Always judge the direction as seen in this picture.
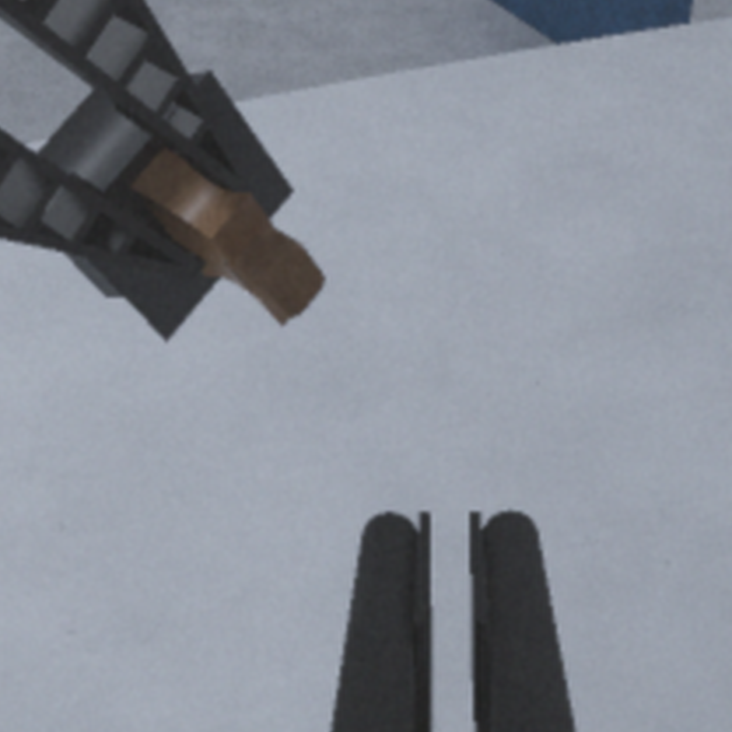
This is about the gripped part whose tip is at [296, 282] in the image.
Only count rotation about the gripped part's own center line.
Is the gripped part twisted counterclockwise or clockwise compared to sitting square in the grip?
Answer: clockwise
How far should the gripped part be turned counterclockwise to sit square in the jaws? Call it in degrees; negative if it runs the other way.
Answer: 10
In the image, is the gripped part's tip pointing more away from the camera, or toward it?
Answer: toward
